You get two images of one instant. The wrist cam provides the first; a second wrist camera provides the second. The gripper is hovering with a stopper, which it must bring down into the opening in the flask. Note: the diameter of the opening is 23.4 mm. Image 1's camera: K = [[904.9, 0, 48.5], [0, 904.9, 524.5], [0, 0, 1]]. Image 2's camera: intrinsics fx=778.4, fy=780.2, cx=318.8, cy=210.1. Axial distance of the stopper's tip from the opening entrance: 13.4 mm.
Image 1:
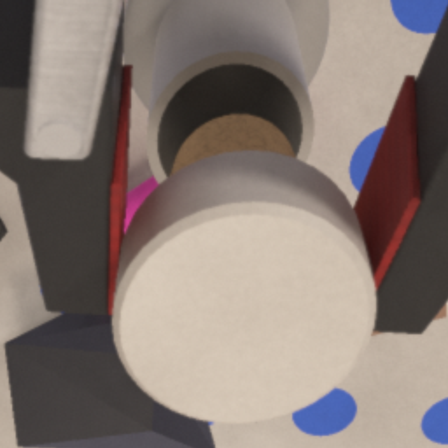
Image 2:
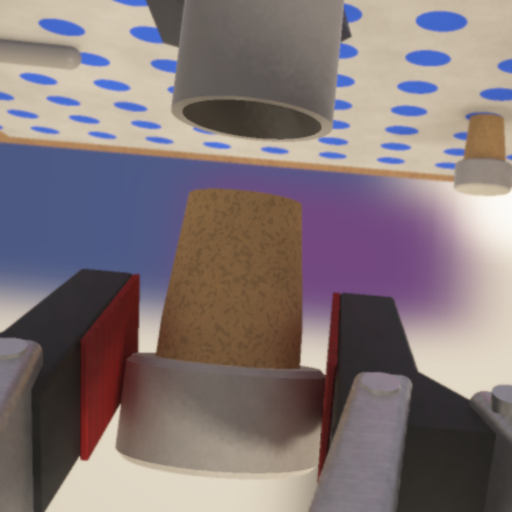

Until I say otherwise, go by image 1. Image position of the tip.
(232, 175)
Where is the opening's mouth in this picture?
(228, 139)
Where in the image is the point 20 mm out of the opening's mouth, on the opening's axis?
(231, 196)
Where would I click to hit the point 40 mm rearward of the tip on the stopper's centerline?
(240, 322)
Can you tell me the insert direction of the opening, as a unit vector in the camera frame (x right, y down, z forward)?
[0.12, -0.71, 0.69]
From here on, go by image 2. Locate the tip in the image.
(245, 199)
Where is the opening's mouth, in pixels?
(252, 121)
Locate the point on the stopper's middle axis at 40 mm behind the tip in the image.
(218, 451)
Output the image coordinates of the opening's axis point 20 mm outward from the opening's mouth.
(239, 239)
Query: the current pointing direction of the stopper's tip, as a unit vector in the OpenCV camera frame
[0.09, -0.98, 0.15]
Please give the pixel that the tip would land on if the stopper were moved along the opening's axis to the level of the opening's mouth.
(254, 121)
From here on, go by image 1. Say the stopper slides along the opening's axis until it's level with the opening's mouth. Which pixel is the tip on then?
(230, 139)
